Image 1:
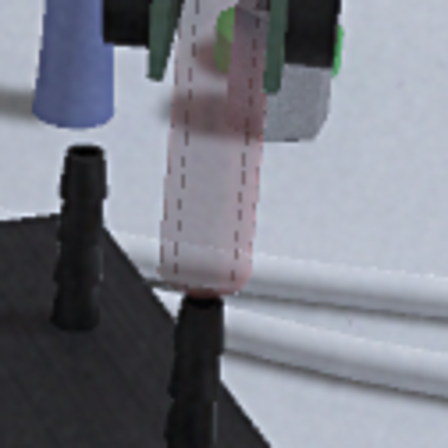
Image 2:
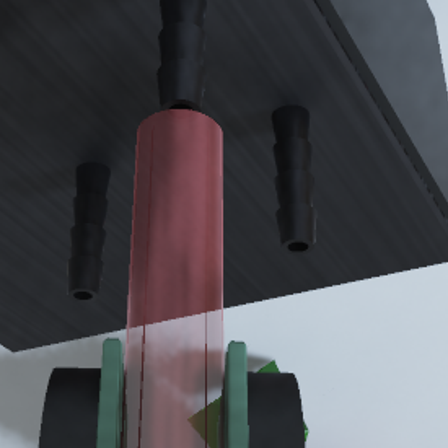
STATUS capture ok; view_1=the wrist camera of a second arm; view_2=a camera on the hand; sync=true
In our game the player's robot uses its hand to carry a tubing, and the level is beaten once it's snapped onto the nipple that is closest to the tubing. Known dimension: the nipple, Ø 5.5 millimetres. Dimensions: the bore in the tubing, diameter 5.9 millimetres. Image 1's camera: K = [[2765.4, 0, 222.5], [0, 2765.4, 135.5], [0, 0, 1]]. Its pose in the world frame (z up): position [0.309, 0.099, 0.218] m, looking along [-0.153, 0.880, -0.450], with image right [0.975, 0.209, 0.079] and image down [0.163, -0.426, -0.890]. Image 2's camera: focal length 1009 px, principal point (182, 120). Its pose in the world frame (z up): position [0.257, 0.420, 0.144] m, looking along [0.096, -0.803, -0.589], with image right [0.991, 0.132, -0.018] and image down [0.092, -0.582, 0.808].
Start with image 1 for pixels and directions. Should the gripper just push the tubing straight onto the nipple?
Yes. It's lined up and straight, so slide it straight on.
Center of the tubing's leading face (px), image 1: (204, 276)
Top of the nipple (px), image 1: (202, 302)
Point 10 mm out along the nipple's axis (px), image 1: (209, 214)
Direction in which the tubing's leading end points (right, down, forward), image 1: [-0.08, 0.89, 0.45]
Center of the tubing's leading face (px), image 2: (179, 132)
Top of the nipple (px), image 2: (180, 111)
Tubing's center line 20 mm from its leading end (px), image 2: (175, 305)
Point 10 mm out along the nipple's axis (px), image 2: (178, 189)
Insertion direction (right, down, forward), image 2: [0.02, -0.81, 0.59]
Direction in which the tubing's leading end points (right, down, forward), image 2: [0.02, -0.81, 0.59]
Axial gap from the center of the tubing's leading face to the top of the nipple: 2.9 mm
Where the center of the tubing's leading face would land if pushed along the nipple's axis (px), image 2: (180, 110)
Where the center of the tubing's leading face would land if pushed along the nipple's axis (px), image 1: (201, 301)
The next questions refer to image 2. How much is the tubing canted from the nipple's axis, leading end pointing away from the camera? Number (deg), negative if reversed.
0
